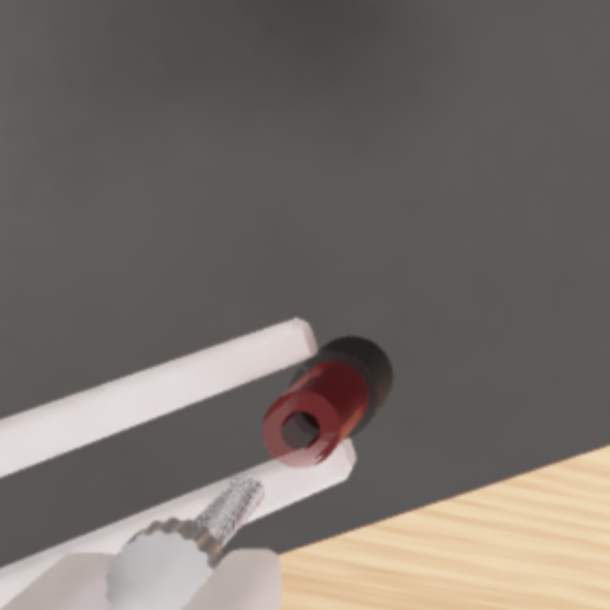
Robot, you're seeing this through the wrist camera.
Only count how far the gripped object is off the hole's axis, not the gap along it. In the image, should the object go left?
Yes
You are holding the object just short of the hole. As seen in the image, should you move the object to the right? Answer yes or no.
No
